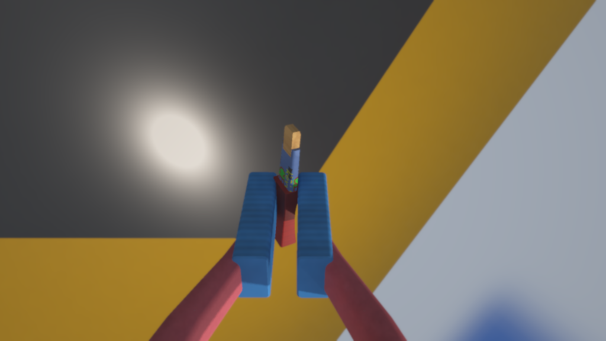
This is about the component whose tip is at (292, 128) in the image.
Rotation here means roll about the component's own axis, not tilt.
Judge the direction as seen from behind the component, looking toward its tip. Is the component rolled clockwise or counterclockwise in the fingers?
Clockwise
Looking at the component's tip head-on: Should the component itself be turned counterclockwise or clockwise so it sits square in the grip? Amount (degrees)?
Clockwise, 29°
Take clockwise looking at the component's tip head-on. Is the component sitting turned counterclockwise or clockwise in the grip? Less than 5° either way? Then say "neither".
Counterclockwise
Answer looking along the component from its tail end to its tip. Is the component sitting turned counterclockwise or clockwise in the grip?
Clockwise
